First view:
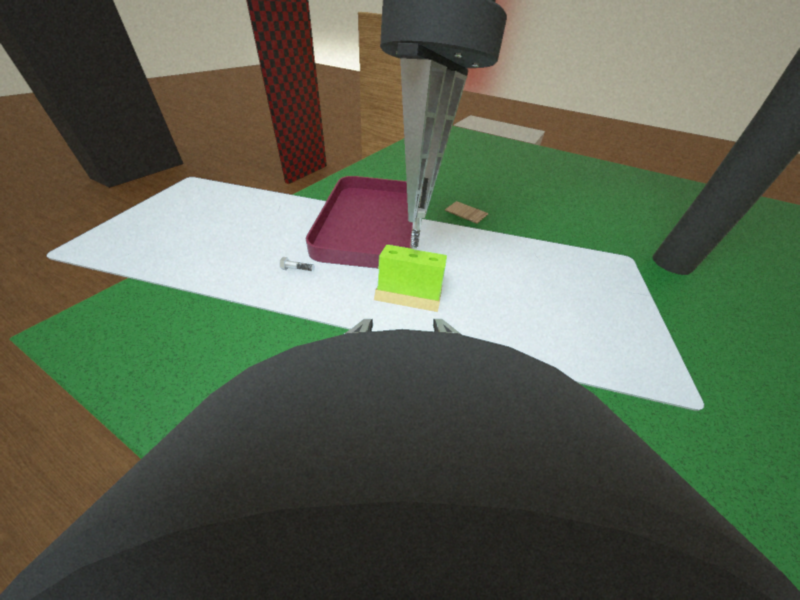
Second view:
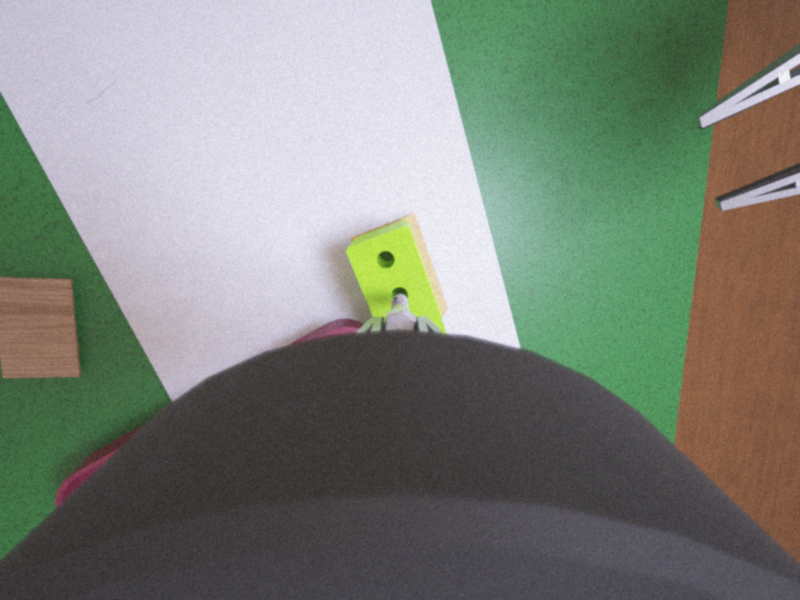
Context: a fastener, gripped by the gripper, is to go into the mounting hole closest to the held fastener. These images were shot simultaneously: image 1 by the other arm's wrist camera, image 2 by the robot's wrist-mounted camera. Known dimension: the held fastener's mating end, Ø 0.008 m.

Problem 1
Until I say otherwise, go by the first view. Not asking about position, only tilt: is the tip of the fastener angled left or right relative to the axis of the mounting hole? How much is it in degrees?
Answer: right, 0.4 deg
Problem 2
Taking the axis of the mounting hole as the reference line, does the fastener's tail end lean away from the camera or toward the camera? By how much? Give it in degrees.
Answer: toward, 0.1 deg
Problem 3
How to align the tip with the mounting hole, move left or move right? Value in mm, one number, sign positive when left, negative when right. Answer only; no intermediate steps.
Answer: -0.3
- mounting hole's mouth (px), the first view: [413, 255]
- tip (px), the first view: [414, 246]
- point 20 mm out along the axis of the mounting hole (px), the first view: [416, 235]
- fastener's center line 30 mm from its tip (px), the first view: [418, 214]
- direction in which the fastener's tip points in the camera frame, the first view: [-0.10, 0.84, 0.53]
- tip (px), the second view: [399, 301]
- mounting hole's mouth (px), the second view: [399, 295]
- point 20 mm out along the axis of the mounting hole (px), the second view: [399, 307]
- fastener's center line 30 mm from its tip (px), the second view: [399, 322]
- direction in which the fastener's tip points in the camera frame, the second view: [-0.01, -0.29, 0.96]
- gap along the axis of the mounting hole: 9.4 mm
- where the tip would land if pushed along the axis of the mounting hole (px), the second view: [399, 296]
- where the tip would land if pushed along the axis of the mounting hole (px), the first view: [413, 255]
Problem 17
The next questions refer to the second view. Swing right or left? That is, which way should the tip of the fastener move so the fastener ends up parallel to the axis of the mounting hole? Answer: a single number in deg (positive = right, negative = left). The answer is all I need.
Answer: +0.3
